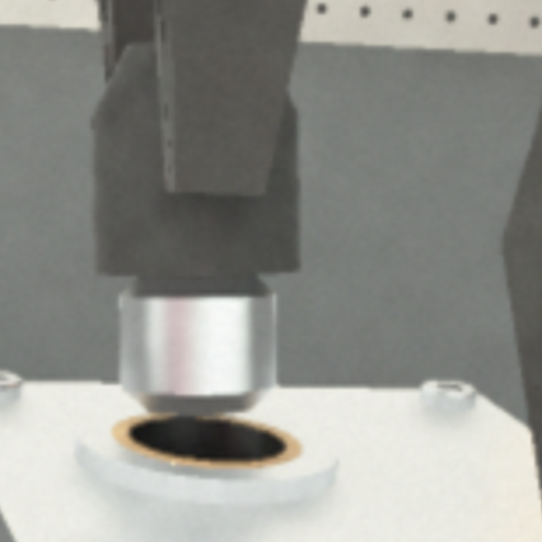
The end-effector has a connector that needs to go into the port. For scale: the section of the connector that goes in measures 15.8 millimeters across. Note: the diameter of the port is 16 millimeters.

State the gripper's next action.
Swing the connector's top 6° right and 9° towards the camera, pivoting on its tip. Move the connector 1.1 mm right and 3.4 mm towards the camera. Then slide it straight in.
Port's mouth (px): [206, 439]
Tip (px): [198, 409]
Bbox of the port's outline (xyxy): [127, 416, 286, 463]
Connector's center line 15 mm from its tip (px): [196, 261]
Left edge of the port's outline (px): [127, 431]
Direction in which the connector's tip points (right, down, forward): [0.02, 1.00, 0.05]
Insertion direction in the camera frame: [-0.07, 0.98, 0.20]
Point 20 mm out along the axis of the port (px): [224, 243]
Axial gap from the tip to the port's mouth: 2.1 mm
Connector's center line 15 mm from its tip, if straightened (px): [211, 264]
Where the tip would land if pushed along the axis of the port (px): [197, 428]
